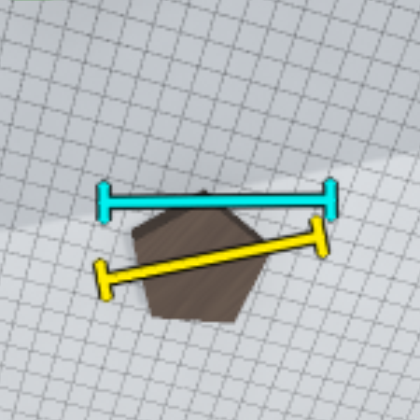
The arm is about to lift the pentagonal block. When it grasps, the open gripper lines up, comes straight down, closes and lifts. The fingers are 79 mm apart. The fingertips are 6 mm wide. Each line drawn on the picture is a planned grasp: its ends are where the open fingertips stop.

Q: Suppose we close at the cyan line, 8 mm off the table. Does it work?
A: No.
